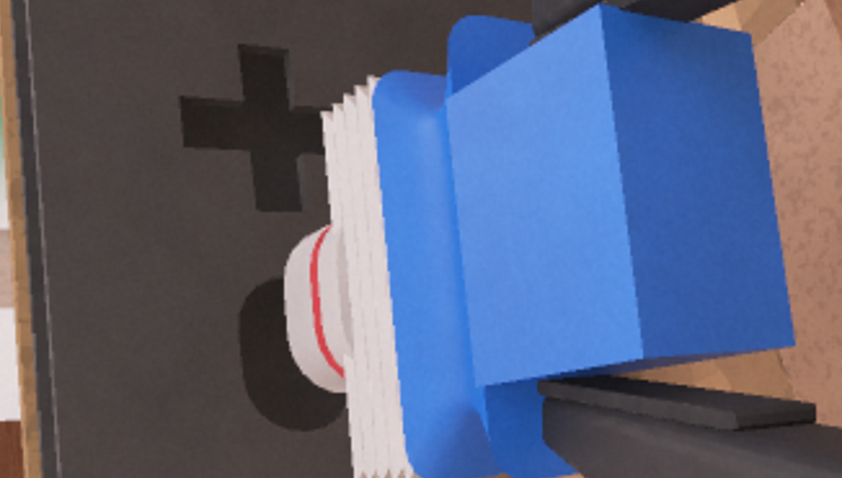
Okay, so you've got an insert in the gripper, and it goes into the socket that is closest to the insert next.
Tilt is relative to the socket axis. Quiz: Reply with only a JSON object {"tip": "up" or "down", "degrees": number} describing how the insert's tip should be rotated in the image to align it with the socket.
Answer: {"tip": "down", "degrees": 4.9}

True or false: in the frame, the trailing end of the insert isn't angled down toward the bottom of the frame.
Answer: False

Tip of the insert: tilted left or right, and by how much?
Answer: Left by 3.4°

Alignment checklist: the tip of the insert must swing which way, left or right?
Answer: right

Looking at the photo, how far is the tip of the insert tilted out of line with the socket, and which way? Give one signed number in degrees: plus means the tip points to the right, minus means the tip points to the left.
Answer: -3.4°

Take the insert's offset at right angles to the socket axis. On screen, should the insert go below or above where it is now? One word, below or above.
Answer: below

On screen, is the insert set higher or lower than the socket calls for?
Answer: higher

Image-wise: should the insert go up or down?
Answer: Down
